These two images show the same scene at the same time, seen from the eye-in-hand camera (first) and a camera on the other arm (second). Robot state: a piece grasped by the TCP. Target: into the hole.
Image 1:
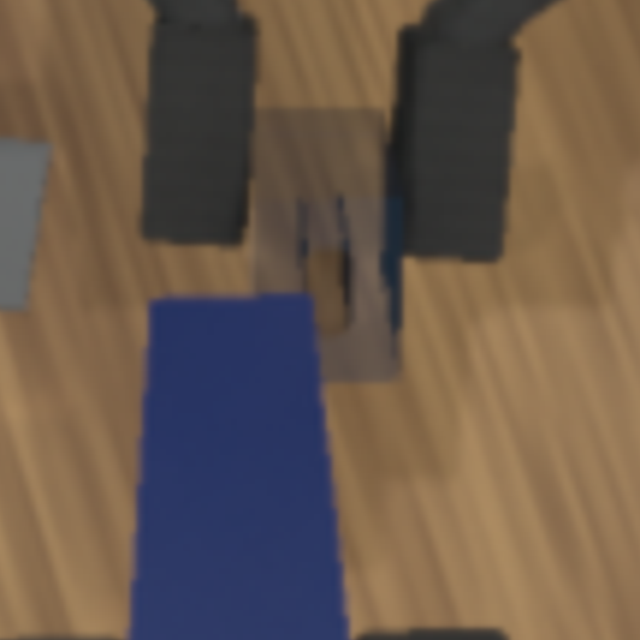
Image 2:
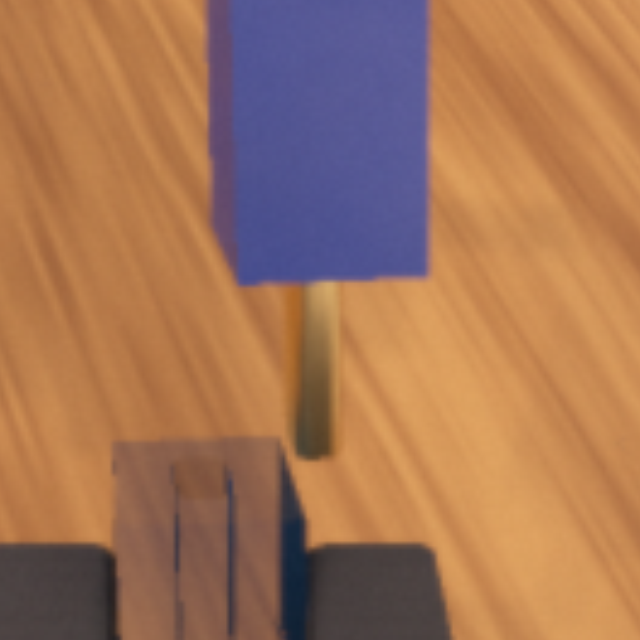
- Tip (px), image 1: (232, 335)
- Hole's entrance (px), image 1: (328, 292)
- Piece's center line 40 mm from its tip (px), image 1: (239, 603)
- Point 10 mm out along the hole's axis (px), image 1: (334, 344)
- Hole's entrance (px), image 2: (202, 478)
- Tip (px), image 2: (312, 442)
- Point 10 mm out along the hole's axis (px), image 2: (199, 341)
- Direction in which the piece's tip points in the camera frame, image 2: [0.02, 0.97, 0.24]
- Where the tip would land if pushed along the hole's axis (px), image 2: (312, 456)
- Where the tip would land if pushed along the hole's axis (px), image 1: (232, 330)
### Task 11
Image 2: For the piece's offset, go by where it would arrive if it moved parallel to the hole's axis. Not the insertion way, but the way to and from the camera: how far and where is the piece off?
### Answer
4.2 mm too far from the camera
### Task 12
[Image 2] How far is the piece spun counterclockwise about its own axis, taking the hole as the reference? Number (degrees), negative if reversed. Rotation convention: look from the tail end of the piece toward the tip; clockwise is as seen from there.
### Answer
1
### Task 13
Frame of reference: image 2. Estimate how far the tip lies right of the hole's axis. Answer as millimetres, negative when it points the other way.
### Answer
7.9
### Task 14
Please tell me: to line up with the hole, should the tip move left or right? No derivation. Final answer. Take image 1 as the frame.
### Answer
Right
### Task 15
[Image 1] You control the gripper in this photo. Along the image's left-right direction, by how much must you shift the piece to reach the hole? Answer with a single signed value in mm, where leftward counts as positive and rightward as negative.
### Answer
-8.4 mm
